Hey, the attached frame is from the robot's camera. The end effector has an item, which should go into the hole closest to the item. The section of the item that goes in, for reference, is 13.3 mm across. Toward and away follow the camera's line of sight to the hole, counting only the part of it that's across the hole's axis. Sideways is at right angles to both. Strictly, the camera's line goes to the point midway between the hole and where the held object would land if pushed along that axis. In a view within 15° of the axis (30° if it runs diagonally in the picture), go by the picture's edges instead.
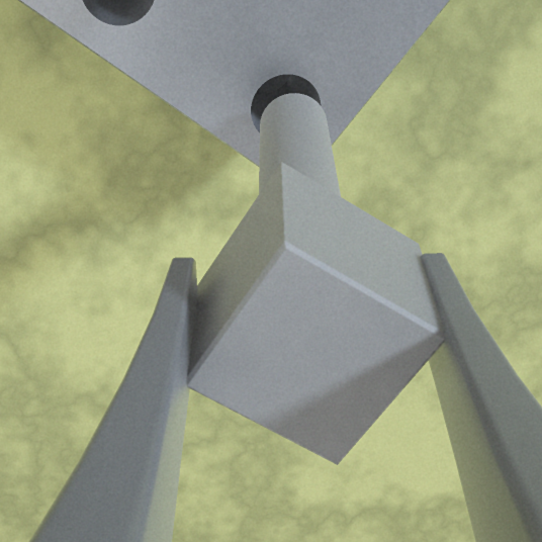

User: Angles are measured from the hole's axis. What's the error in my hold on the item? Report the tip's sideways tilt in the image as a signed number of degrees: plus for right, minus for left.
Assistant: 7°
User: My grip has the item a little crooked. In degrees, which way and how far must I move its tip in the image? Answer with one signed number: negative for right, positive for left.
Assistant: 7°
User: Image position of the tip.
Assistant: (293, 126)
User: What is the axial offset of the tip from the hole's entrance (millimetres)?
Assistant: 10
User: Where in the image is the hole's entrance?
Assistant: (285, 109)
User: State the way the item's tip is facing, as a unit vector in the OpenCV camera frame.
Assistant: [0.04, -0.48, 0.87]
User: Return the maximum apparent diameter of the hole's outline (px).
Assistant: 72
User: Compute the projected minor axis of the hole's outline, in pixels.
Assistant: 67
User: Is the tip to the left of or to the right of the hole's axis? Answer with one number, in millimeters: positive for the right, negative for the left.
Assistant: 0
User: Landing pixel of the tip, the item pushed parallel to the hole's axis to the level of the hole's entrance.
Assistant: (285, 110)
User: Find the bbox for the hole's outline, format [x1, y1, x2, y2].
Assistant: [250, 74, 320, 143]
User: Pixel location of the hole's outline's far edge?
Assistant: (300, 139)
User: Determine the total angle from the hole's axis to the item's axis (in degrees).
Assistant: 7
